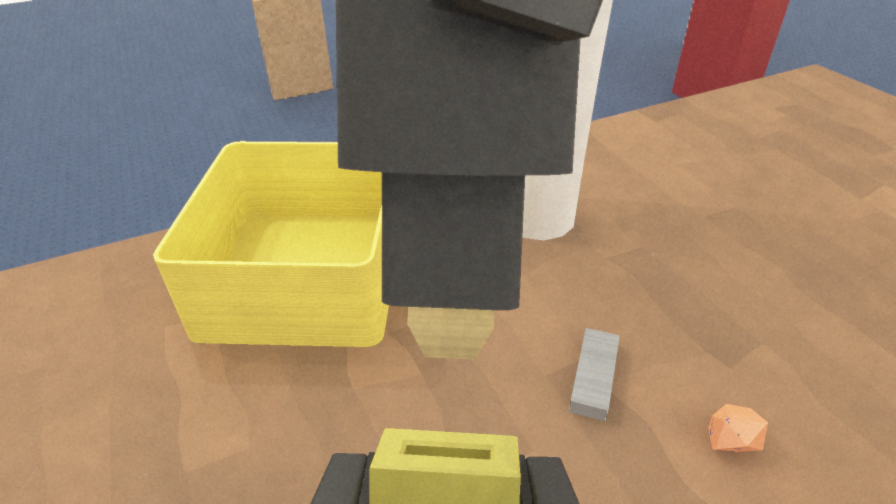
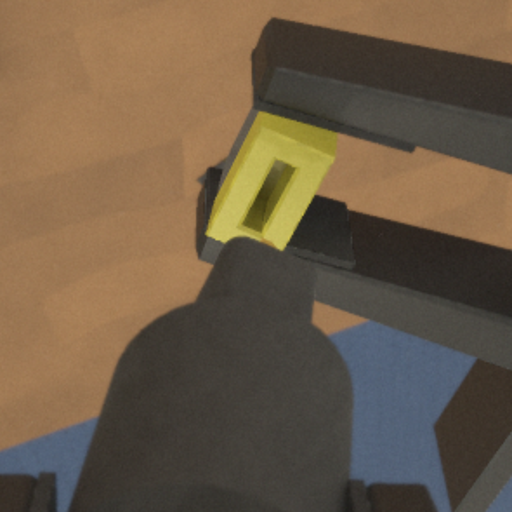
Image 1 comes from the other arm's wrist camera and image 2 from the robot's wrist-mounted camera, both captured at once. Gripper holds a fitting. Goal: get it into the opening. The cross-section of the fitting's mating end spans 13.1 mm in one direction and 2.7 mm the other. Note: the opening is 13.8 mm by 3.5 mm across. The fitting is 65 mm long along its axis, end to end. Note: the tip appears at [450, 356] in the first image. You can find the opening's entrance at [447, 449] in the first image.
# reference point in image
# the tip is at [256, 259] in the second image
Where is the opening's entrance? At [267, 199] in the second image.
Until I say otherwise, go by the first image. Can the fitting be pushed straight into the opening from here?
Yes. It's lined up and straight, so push it straight in.
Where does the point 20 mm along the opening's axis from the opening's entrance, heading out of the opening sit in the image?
[451, 329]
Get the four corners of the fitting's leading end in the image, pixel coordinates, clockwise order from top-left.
[426, 353], [475, 355], [475, 359], [424, 357]
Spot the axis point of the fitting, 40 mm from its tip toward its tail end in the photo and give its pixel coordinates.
[456, 90]
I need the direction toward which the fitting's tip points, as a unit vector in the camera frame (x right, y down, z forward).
[-0.02, 0.98, 0.19]
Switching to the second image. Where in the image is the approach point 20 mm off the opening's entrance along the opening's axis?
[252, 278]
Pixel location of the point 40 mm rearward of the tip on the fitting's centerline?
[214, 478]
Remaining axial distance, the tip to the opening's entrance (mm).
16 mm
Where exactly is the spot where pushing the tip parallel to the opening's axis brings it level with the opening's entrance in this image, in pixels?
[267, 199]
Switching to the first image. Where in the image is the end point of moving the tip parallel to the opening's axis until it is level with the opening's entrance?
[447, 449]
